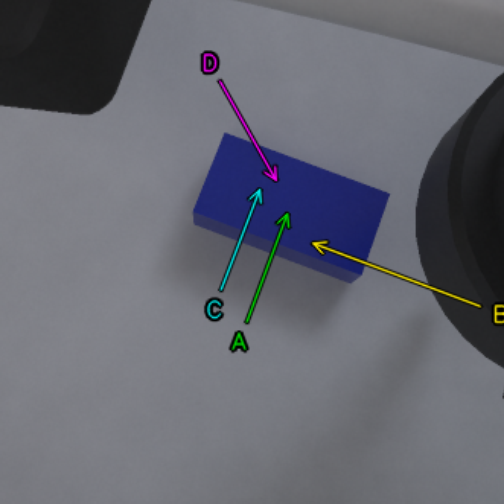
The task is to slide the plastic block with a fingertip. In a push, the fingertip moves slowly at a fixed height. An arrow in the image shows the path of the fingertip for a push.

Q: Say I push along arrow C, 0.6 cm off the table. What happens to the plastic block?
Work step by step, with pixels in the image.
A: The push goes from [221, 290] to [259, 189].
In the image, it goes mostly up.
The center of mass is at [288, 209].
The push's line passes left of the center of mass.
Pushing up, left of the center of mass, turns it clockwise.
Answer: It slides, and turns clockwise by about 40° (seen from above).
